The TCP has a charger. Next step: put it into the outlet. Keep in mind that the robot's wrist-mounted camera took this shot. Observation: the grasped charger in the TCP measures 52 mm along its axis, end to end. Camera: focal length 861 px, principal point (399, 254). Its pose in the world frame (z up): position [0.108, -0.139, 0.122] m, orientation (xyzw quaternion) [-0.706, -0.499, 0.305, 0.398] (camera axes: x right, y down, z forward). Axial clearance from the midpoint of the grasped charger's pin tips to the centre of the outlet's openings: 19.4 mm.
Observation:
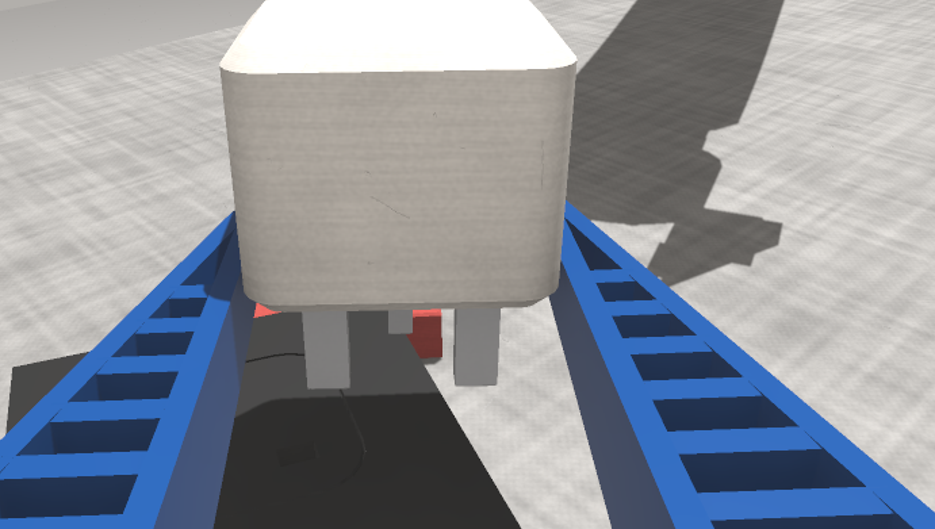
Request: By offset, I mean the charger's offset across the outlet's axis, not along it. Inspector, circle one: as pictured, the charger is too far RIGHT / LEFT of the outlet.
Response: Right

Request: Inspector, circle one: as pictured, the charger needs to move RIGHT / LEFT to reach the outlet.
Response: Left

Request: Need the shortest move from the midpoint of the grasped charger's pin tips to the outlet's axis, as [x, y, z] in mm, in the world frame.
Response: [-12.4, -29.3, 0.0]

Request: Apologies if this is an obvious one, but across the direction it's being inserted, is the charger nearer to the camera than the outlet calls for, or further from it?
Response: nearer

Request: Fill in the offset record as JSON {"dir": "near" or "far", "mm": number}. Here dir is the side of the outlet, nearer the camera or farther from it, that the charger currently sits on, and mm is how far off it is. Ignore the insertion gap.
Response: {"dir": "near", "mm": 8}

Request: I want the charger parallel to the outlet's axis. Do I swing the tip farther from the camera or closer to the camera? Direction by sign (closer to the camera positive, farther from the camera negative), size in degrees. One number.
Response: -3

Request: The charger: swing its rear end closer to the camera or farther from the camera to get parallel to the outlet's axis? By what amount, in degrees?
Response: 3 degrees closer

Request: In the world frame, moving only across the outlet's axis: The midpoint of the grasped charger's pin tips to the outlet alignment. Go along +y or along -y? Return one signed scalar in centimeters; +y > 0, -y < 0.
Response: -2.9

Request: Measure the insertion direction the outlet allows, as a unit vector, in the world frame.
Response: [0.00, 0.00, -1.00]

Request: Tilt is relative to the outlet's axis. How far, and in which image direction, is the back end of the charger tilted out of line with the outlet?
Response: 2° to the right

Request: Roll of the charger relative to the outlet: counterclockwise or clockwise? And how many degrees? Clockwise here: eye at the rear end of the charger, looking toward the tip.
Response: 17 degrees clockwise

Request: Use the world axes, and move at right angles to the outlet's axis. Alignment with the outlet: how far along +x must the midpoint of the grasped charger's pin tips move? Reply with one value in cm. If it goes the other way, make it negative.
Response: -1.2
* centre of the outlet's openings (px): (224, 433)
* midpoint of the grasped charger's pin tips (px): (401, 347)
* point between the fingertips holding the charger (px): (399, 225)
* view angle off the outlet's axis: 50 degrees
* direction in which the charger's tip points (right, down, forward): [0.01, 0.89, 0.45]
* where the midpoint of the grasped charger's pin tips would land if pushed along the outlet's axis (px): (404, 438)
